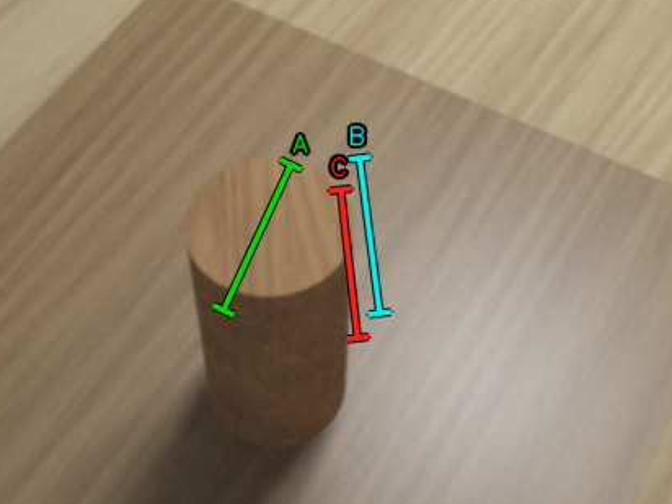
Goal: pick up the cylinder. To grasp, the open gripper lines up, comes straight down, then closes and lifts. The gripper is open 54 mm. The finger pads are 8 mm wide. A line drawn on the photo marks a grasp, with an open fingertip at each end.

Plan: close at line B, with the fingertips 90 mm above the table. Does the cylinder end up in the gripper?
No.
